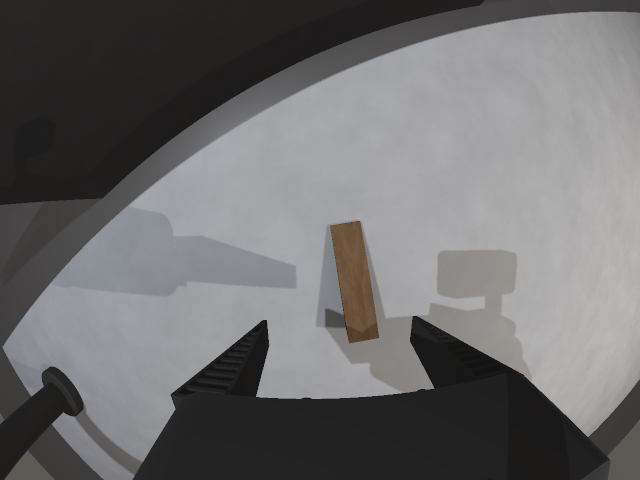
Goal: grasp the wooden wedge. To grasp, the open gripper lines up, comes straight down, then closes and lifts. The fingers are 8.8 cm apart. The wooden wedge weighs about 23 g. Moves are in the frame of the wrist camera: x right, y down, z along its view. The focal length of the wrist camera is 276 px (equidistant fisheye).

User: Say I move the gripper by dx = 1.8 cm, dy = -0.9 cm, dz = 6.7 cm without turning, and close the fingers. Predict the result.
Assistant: It's held firmly, and lifts cleanly.
